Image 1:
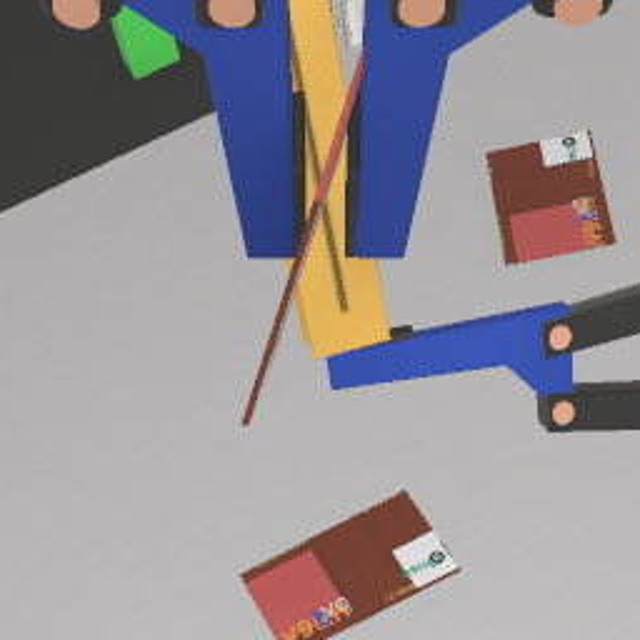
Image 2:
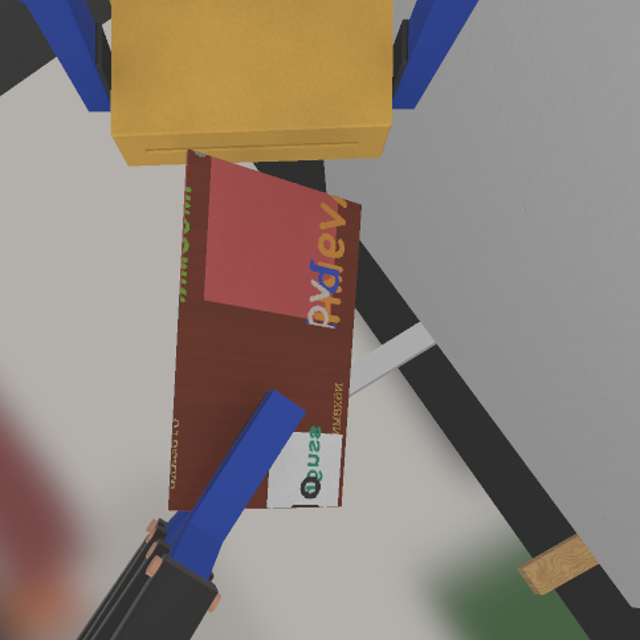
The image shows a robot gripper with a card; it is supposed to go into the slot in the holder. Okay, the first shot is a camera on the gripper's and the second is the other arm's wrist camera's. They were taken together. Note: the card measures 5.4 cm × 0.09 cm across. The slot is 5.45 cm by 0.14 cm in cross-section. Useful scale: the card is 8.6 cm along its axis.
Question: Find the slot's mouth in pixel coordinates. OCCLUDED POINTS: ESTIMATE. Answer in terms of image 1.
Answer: (312, 150)

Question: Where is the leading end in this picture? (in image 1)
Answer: (321, 203)

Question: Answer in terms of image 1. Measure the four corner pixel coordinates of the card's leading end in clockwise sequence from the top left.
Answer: (373, 37), (377, 40), (276, 349), (272, 347)

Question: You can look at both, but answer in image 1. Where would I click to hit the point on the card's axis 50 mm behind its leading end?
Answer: (320, 199)

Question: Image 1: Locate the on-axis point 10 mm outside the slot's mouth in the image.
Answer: (314, 150)

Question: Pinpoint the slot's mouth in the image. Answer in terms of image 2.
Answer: (250, 147)

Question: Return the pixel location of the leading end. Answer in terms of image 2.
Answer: (281, 179)

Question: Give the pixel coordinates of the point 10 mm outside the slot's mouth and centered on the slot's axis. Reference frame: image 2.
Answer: (250, 186)

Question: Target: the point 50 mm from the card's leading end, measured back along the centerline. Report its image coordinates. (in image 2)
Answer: (270, 373)

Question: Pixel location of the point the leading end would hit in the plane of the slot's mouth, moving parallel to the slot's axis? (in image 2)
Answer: (282, 147)

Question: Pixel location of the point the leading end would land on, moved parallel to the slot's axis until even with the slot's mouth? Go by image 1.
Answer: (320, 201)

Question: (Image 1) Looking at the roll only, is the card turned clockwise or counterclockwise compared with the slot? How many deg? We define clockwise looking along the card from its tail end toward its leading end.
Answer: Clockwise, 35°

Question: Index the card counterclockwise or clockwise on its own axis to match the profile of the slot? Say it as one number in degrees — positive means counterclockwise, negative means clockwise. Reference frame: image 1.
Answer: 35

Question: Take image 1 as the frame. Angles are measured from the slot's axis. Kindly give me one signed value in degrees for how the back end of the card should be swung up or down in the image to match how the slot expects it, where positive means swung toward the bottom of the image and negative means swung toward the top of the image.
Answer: +3°

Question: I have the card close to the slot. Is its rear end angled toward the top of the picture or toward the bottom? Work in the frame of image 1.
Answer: Top

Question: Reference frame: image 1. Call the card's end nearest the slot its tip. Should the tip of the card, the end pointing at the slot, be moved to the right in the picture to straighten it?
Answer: No

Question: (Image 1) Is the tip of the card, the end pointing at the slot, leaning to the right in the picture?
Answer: Yes

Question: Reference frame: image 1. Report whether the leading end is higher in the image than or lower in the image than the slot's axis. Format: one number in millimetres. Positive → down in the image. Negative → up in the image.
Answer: 8.1

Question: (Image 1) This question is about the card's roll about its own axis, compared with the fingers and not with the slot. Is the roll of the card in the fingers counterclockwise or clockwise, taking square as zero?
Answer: Clockwise

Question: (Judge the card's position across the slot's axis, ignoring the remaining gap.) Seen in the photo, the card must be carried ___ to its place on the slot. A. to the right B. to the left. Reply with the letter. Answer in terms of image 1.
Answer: B

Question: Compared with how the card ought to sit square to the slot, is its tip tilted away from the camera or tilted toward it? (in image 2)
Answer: Toward it

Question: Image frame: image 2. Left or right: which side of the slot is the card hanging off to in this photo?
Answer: right

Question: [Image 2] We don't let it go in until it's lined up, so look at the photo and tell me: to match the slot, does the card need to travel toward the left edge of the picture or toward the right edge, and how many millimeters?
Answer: Toward the left edge, 8.2 mm
